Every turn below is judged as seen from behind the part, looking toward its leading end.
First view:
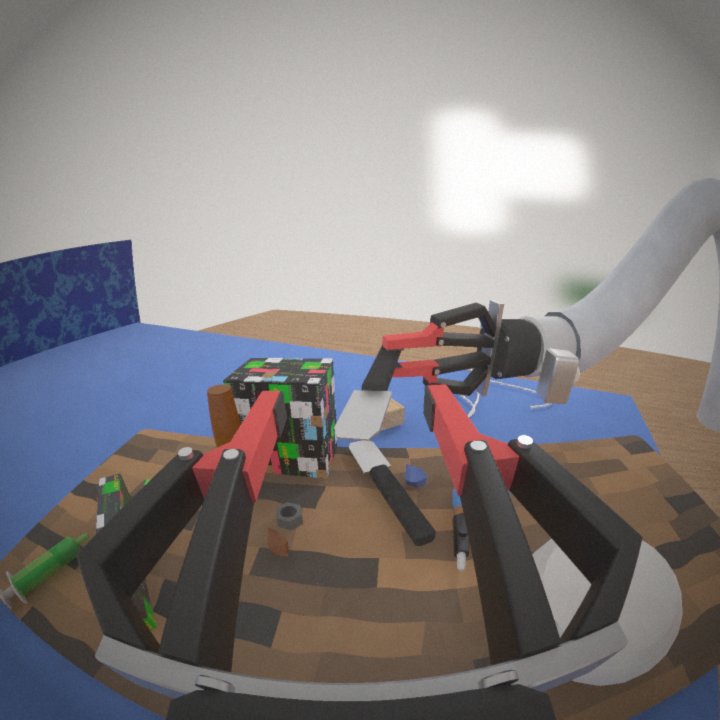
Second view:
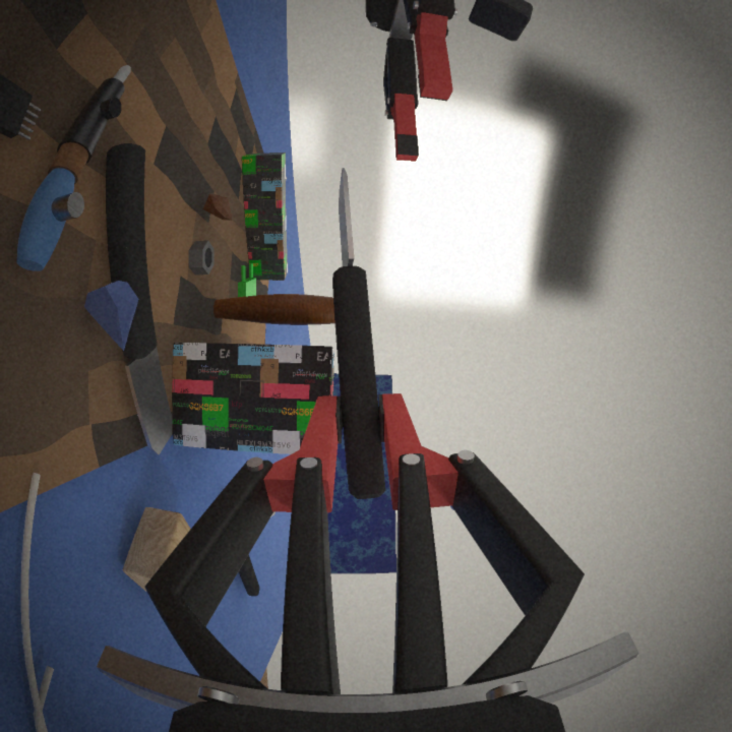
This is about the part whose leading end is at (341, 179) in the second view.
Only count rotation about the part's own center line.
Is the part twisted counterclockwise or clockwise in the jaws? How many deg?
Clockwise, 8°
